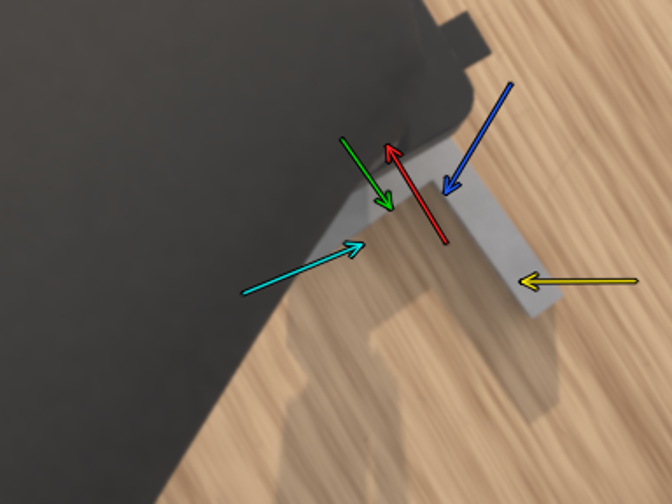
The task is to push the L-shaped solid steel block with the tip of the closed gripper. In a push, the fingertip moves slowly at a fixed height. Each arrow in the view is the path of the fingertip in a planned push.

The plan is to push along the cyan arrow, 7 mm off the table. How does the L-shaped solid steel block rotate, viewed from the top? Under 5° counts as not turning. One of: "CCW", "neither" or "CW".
neither
